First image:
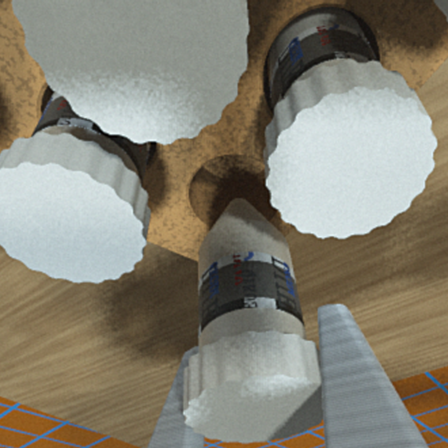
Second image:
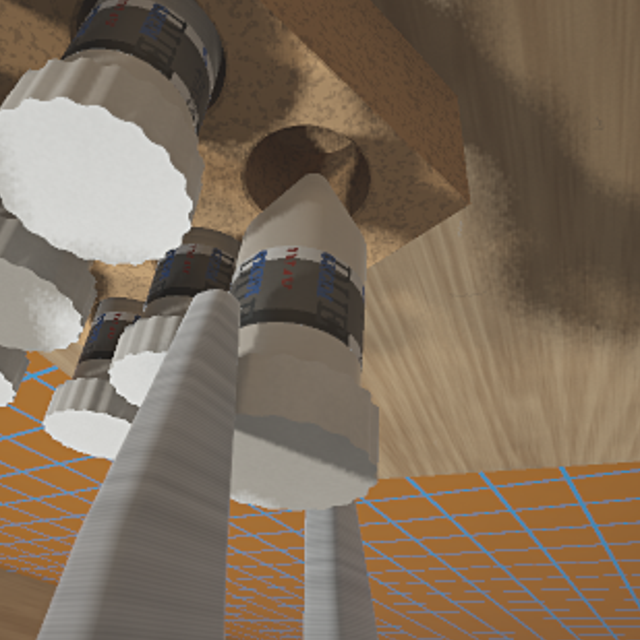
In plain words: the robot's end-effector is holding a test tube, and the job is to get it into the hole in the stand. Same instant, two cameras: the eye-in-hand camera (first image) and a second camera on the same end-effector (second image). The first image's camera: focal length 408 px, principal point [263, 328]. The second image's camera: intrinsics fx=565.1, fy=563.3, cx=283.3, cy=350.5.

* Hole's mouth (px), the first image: [235, 199]
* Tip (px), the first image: [239, 206]
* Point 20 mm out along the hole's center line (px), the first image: [236, 246]
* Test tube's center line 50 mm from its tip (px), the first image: [252, 341]
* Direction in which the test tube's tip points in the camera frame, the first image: [-0.10, -0.79, 0.60]
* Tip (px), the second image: [314, 184]
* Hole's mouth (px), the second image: [306, 183]
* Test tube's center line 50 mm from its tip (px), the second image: [286, 369]
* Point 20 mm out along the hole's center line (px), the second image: [298, 248]
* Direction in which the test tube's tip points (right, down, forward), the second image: [0.12, -0.79, 0.60]
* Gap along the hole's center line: 1.2 mm
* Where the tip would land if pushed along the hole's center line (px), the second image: [314, 181]
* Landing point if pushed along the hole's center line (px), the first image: [239, 204]
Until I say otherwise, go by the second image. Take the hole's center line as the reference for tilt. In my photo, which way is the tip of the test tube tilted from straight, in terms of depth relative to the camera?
Away from the camera
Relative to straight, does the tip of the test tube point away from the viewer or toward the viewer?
away
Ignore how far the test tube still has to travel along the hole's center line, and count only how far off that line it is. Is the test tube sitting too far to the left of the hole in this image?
No
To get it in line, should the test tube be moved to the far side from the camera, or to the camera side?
To the far side from the camera, 0.9 mm.
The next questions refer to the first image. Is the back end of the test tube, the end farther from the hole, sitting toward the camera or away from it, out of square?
Toward the camera
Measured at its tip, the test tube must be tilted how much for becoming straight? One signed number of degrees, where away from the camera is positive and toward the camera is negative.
-2°
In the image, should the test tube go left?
Yes
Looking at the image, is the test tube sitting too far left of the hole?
No
